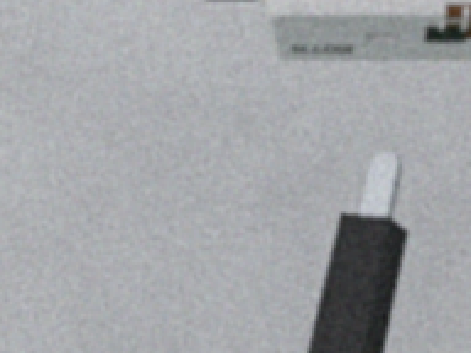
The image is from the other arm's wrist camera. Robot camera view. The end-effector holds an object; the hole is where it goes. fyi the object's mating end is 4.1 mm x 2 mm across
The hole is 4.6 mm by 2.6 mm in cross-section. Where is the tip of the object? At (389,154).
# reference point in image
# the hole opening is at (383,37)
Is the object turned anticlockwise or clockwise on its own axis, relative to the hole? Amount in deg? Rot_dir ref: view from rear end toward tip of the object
Unclear from this view: somewhere between 9.0 degrees clockwise and 30.0 degrees anticlockwise. A closer look or another angle would help.
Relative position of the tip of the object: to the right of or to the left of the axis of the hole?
Right
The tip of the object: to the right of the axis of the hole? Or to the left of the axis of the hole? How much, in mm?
0.8 mm right
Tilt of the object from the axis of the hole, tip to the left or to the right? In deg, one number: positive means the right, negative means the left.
12.1
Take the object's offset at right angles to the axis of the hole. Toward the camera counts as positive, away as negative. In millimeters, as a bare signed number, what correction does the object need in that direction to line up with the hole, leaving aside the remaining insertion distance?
2.9
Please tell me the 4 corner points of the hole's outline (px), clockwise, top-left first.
(367,33), (399,33), (399,41), (367,41)
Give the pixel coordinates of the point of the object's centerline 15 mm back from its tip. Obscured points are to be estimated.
(366,261)
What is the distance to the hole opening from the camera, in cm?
14.0 cm
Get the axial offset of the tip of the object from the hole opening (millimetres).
16.7
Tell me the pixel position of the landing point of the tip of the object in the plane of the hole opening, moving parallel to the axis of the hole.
(389,46)
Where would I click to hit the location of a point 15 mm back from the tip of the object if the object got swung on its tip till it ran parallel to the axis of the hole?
(389,263)
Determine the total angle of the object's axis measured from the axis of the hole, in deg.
12.2
